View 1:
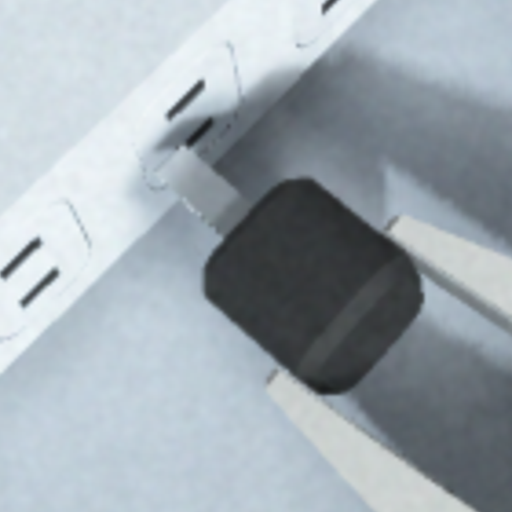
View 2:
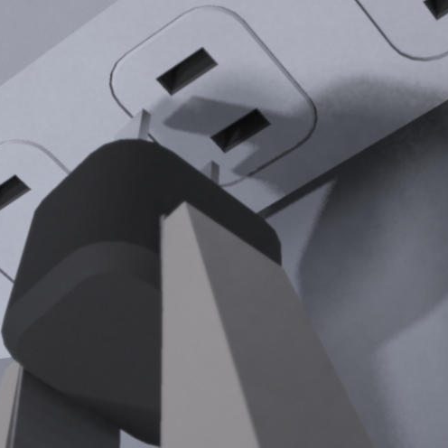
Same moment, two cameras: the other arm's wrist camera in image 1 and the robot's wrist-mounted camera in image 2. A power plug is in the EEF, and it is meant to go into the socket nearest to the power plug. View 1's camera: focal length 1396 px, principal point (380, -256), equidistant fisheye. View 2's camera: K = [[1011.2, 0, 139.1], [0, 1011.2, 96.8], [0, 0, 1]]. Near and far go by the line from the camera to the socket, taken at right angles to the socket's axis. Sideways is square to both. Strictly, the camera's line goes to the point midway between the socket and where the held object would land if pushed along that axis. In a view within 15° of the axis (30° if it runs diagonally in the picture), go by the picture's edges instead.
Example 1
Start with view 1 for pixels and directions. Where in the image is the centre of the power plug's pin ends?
(180, 171)

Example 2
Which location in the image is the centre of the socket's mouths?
(190, 118)

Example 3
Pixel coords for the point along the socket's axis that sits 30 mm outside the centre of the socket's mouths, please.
(334, 230)

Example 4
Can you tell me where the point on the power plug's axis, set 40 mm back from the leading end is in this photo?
(371, 335)

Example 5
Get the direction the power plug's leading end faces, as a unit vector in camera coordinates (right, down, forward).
[-0.74, -0.47, 0.48]

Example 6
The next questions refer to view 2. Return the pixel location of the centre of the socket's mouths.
(214, 101)

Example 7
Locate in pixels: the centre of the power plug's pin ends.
(167, 149)

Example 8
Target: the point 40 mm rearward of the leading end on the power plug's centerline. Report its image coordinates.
(140, 362)

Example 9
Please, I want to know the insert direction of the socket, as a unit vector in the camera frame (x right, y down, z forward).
[0.04, -0.53, 0.85]

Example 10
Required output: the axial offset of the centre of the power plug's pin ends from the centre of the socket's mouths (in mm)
5.5 mm

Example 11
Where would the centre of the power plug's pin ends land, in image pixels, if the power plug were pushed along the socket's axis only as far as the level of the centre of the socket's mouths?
(168, 127)

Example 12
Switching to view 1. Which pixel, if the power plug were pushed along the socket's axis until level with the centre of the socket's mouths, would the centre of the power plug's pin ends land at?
(155, 151)

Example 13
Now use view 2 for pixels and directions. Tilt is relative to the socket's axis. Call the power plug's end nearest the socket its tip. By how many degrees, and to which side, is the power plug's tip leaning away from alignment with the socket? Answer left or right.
3 degrees, right

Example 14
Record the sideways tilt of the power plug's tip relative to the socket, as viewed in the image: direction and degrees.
Right, 3°

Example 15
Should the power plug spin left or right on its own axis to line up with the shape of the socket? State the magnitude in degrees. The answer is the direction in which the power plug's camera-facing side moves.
Right, 11 degrees

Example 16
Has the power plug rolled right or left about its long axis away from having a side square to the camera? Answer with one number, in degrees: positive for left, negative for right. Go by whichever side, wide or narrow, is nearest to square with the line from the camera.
-35

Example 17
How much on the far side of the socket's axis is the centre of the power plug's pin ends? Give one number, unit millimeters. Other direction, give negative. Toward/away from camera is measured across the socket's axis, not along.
4.4

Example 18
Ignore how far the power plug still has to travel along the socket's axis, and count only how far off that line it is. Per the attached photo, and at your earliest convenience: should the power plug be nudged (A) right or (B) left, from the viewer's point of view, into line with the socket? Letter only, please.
A

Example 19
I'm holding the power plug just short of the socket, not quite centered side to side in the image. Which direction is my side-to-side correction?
Rightward.

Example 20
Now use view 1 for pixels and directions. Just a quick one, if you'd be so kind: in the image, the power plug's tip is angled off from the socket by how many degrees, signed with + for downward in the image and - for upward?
-2°

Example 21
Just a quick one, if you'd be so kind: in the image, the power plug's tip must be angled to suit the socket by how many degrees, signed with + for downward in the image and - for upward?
+2°
